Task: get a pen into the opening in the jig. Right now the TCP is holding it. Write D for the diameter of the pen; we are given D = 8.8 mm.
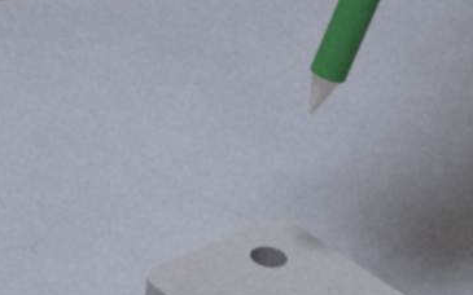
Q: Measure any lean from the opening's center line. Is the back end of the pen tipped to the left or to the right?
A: right
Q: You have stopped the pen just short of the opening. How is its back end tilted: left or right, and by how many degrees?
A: Right, 12°
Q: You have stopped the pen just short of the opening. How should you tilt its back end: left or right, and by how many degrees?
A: Left, 12°
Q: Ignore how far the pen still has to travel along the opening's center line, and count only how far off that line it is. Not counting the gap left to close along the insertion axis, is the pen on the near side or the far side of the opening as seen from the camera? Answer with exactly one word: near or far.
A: near
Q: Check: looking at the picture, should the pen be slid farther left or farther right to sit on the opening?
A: Farther left
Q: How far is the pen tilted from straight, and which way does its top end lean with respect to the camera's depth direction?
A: 6 degrees, top end away from the camera
